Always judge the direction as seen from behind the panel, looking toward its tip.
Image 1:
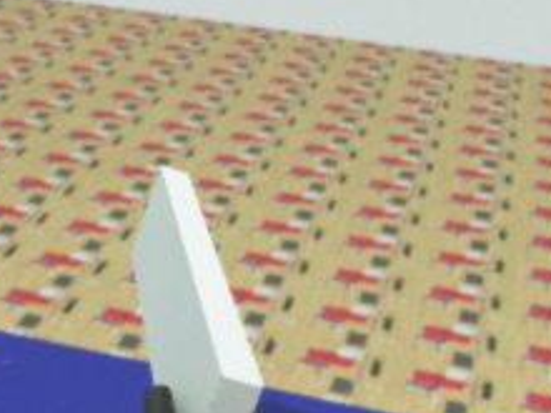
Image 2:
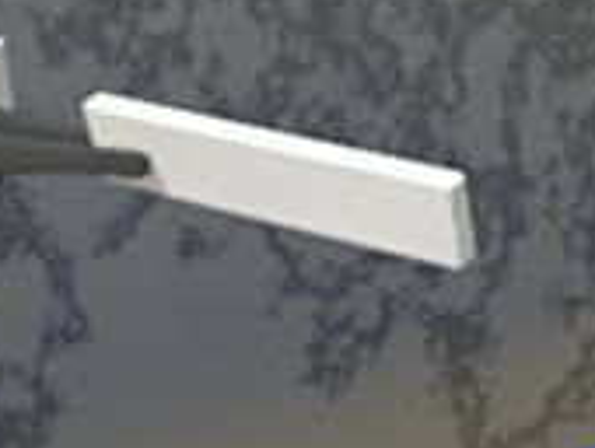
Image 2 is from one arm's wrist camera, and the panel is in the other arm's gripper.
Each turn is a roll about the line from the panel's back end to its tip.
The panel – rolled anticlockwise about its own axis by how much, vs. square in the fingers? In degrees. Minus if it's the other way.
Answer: -15
